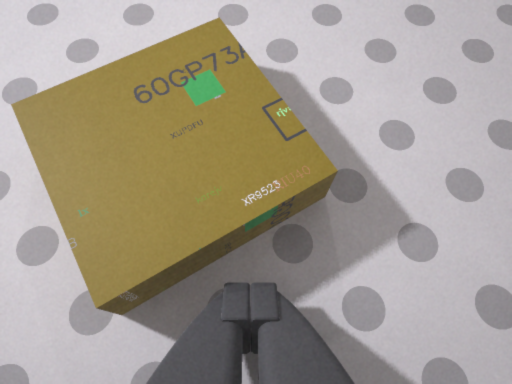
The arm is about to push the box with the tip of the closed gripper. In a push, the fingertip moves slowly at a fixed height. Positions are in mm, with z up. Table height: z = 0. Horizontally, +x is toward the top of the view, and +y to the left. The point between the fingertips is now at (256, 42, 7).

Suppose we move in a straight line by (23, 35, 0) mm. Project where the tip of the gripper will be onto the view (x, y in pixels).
(162, 239)

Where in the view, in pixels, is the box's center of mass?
(175, 152)

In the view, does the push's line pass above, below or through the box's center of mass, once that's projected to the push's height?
Below it

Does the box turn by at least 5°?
Yes.
